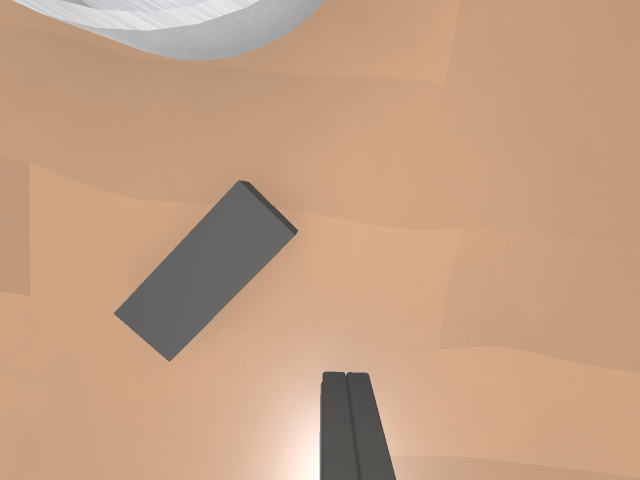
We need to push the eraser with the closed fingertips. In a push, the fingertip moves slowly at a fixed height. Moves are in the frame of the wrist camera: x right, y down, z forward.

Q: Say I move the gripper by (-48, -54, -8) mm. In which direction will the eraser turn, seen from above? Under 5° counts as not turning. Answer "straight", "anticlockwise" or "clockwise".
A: anticlockwise
